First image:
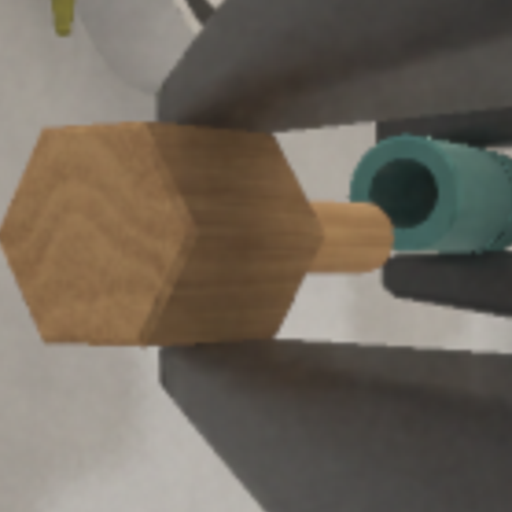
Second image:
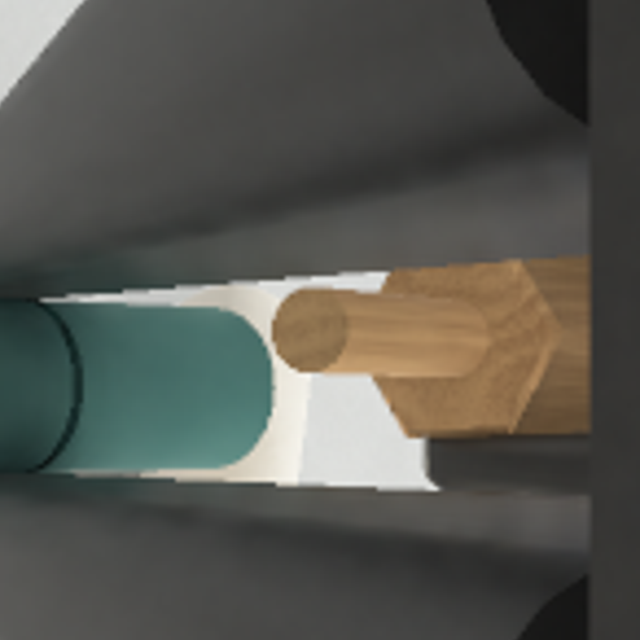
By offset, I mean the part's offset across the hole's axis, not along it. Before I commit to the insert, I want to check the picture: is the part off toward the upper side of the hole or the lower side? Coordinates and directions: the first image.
It's off toward the lower side in the picture.
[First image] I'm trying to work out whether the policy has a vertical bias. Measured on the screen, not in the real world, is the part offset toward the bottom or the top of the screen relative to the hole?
Bottom
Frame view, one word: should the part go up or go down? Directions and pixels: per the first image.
up
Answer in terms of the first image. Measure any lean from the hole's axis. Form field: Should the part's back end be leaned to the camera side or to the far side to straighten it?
The back end should be leaned 8.3° to the camera side.
